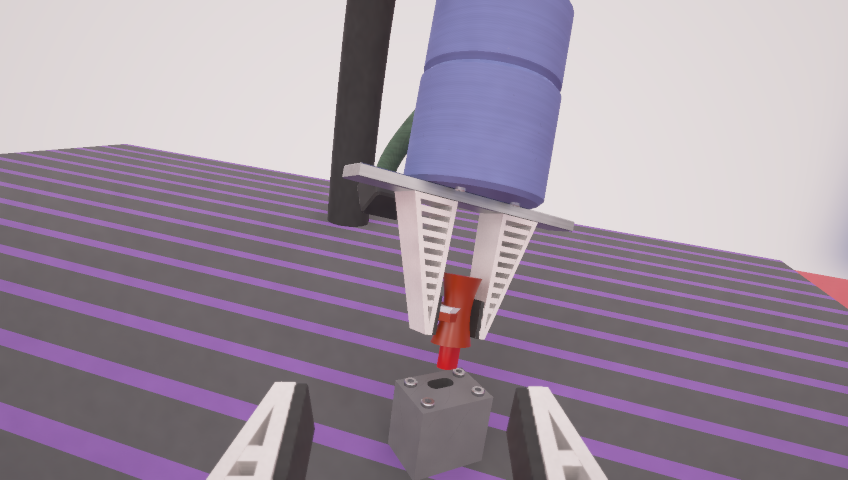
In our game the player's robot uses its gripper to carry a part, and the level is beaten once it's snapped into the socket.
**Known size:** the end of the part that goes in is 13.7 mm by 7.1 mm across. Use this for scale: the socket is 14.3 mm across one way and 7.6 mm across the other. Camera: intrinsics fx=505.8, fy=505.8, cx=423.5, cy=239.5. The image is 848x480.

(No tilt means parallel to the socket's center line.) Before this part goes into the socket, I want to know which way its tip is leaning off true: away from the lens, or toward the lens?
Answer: Toward the lens
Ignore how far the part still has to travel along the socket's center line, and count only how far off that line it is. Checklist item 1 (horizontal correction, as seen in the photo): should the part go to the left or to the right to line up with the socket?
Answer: Left
